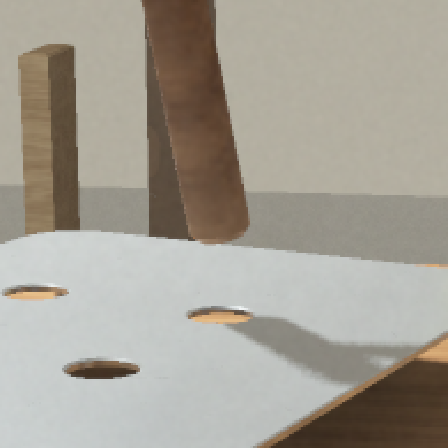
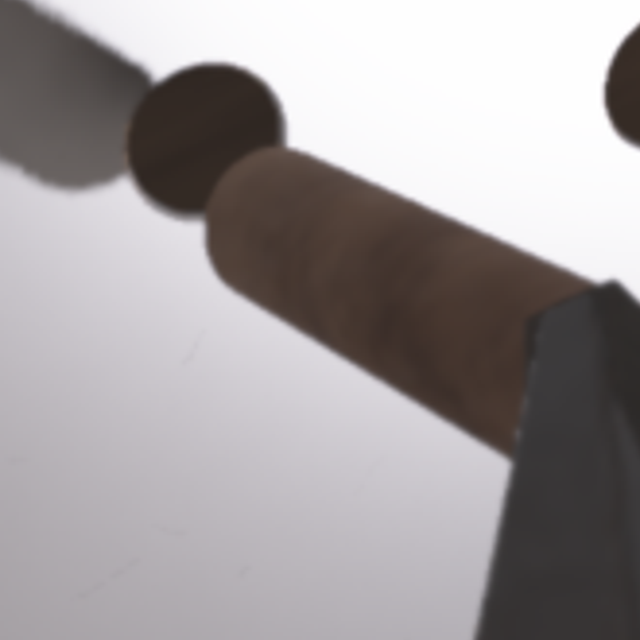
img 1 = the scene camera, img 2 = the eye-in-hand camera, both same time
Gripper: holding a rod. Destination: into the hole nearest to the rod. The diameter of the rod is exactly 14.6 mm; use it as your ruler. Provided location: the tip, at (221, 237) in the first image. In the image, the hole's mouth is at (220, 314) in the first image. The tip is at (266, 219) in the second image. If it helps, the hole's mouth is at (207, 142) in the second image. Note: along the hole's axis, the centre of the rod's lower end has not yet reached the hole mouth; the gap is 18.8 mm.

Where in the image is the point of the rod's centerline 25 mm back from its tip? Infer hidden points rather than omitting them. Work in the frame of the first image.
(201, 134)

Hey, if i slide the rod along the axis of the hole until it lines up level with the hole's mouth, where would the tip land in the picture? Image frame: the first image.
(222, 314)

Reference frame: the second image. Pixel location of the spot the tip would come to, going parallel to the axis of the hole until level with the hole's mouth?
(203, 146)

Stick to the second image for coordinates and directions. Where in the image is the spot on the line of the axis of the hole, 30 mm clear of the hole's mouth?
(312, 266)

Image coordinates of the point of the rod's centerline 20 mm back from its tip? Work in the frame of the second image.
(370, 274)

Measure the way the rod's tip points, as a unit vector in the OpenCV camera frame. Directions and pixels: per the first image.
[0.17, 0.92, 0.34]

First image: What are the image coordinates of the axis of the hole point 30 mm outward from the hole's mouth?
(219, 190)

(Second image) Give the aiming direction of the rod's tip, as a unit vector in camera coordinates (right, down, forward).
[-0.50, -0.30, 0.82]

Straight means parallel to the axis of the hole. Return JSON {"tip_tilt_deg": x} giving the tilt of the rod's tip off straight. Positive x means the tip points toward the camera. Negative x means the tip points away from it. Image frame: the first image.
{"tip_tilt_deg": -4}

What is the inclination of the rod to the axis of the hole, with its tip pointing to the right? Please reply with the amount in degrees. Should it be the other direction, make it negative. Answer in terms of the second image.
-7

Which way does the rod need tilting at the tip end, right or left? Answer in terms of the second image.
Right

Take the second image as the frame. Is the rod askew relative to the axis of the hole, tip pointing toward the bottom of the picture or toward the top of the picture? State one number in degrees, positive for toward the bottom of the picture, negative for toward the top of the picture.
8

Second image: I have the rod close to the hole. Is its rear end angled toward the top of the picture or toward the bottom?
Top
